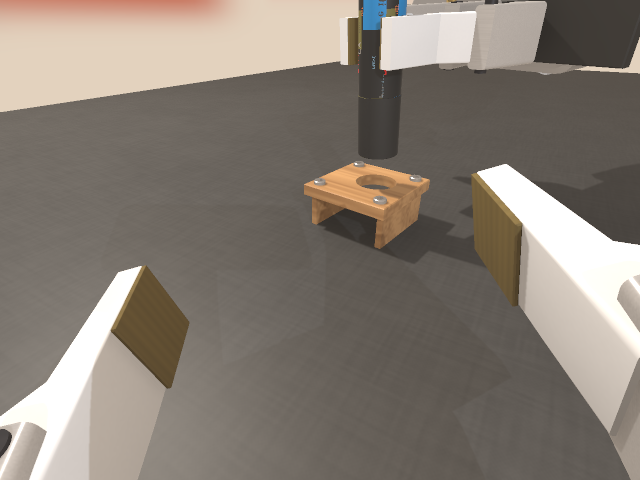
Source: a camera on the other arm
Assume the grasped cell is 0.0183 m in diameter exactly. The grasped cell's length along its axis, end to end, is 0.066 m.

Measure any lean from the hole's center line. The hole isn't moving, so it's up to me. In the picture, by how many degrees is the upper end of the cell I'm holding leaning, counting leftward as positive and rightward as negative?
3°
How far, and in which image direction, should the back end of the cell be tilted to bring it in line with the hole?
3° to the right
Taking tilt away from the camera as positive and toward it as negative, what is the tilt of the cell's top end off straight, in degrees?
-2°
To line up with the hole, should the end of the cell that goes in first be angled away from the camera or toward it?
toward
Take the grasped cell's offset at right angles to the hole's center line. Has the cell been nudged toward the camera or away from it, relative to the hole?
Toward it
